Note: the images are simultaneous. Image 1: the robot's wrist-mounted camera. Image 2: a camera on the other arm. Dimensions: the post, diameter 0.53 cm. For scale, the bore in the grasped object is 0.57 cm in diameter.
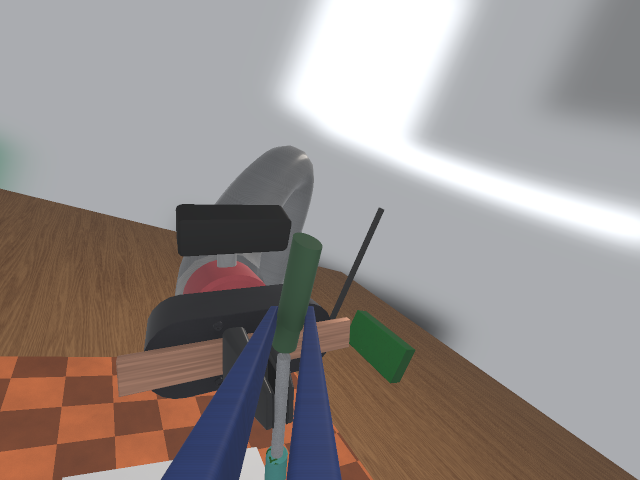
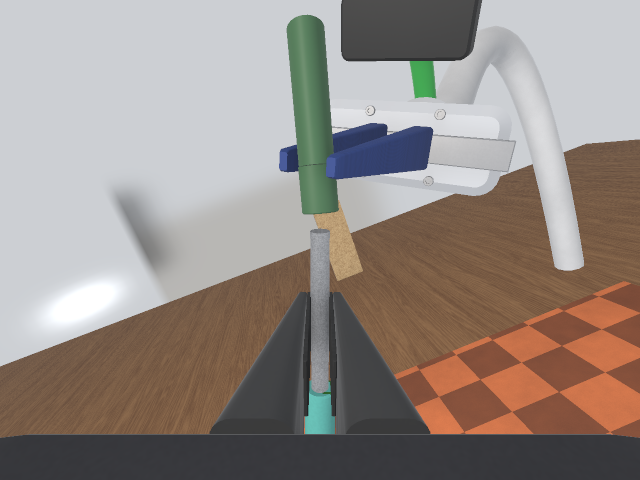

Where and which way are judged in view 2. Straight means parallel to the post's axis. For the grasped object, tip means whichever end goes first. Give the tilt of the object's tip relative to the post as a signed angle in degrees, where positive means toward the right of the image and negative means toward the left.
+5°
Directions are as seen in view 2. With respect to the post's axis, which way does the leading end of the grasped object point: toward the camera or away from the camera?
Toward
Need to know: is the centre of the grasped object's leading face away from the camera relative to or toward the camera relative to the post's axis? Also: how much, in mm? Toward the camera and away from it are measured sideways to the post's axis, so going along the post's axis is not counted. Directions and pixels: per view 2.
0.0 mm
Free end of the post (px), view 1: [283, 356]
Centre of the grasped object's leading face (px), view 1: [284, 345]
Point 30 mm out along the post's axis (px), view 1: [288, 286]
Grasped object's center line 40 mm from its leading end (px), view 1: [304, 253]
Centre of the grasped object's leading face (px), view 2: [320, 212]
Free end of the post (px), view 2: [319, 230]
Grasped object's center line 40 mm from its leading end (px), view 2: [307, 51]
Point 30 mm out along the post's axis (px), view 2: [319, 112]
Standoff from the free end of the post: 5.0 mm
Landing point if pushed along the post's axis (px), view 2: [320, 230]
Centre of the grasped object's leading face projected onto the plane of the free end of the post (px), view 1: [283, 356]
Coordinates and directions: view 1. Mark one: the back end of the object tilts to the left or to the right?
right
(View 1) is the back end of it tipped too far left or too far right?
right
